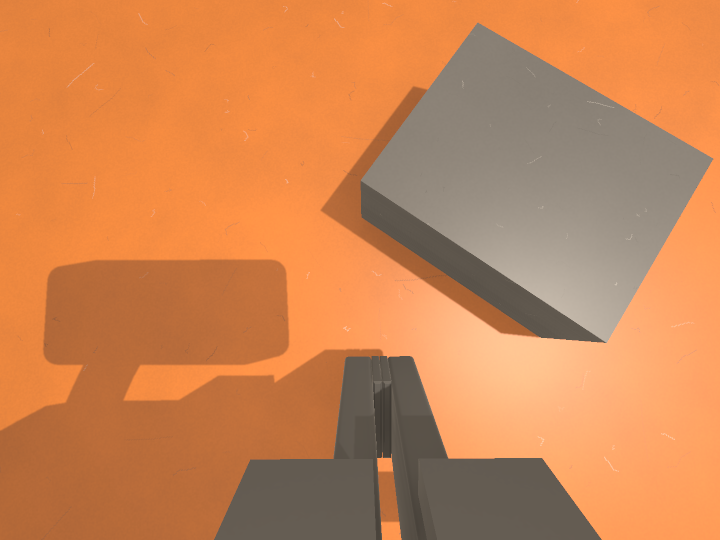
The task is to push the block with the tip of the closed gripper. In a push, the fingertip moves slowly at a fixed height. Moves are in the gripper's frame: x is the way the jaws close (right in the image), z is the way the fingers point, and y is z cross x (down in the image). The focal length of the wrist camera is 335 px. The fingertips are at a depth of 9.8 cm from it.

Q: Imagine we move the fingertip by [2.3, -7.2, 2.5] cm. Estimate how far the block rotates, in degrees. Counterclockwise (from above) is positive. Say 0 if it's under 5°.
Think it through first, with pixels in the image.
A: The push goes from [379, 389] to [444, 147].
In the image, it goes mostly up.
The center of mass is at [511, 192].
The push's line passes left of the center of mass.
Pushing up, left of the center of mass, turns it clockwise.
Answer: -45
